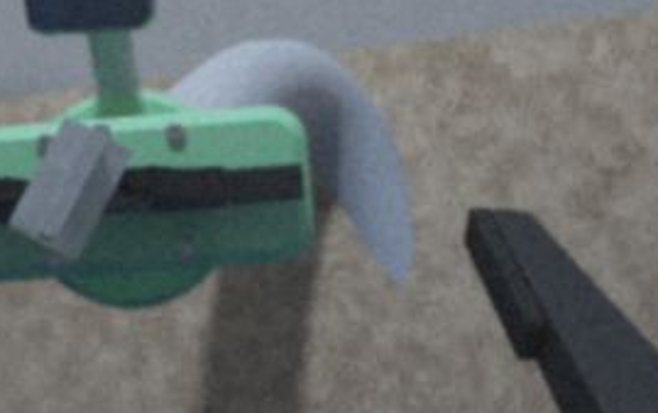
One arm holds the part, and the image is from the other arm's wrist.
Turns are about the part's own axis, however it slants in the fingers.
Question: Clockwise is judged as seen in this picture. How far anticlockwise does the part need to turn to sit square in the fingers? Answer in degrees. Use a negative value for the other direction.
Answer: 31.7

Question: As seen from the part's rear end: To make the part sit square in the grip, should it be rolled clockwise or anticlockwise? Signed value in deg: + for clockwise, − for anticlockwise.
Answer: 31.7

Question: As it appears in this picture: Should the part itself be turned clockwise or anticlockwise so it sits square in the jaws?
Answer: anticlockwise

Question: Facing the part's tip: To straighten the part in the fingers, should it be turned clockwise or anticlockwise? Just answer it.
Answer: anticlockwise
